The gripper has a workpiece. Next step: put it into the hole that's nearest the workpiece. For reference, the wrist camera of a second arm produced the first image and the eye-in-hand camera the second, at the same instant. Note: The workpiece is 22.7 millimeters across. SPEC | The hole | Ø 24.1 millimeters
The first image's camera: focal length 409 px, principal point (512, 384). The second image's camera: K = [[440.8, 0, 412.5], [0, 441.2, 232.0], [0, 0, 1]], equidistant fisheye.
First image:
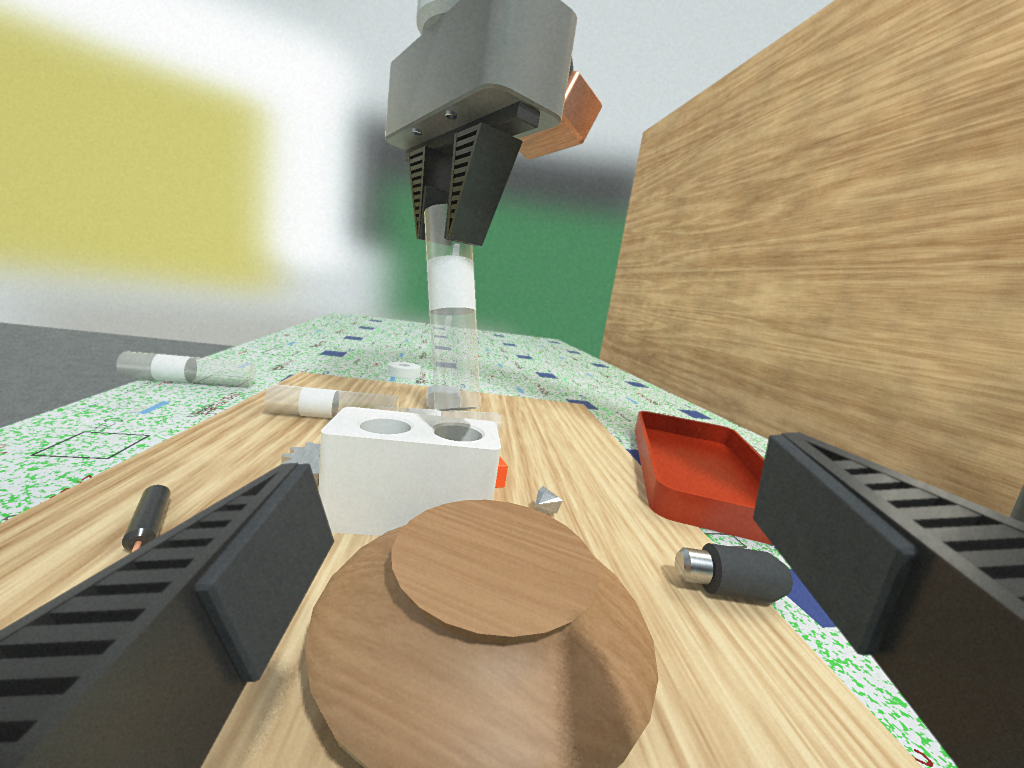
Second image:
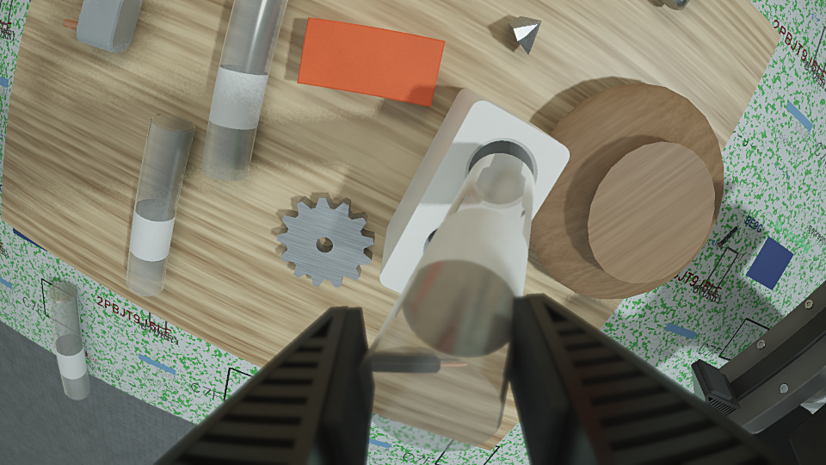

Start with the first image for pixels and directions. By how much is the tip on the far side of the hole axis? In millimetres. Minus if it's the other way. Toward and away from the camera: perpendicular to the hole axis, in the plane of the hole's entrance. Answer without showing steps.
2
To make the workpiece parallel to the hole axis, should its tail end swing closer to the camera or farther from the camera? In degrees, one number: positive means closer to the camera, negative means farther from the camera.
13
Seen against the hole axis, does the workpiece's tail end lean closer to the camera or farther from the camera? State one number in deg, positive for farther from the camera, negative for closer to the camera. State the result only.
13
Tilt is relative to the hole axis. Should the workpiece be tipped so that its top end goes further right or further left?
right
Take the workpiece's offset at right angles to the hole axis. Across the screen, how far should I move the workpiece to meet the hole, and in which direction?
2 mm to the right
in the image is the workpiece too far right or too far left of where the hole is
too far left
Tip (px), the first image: (457, 408)
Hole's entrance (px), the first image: (458, 431)
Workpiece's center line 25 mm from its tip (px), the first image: (455, 358)
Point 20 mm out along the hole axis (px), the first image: (463, 392)
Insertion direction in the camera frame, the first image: [-0.14, 0.97, 0.22]
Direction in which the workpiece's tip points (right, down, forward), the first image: [0.05, 1.00, 0.01]
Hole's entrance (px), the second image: (501, 174)
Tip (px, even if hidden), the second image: (501, 185)
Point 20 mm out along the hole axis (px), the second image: (513, 191)
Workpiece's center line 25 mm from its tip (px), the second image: (492, 214)
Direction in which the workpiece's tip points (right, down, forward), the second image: [0.28, -0.42, 0.86]
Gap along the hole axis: 11 mm
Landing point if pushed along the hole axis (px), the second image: (495, 175)
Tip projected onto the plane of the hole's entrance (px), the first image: (455, 429)
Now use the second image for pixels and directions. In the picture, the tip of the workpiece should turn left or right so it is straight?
left
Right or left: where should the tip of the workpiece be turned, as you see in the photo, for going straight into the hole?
left
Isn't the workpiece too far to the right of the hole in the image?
No
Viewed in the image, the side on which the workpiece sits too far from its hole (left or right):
Left
